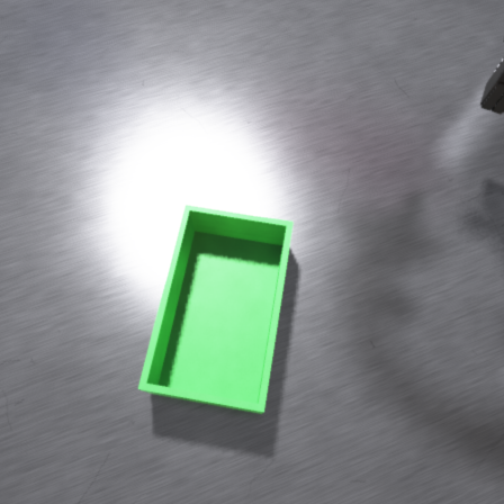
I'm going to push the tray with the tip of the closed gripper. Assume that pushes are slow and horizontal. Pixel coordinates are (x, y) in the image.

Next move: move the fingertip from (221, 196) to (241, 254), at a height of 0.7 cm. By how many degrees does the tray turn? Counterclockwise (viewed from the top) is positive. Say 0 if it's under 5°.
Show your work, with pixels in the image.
In the image, it goes mostly down.
The center of mass is at (222, 308).
The push's line passes right of the center of mass.
Pushing down, right of the center of mass, turns it clockwise.
Answer: -11
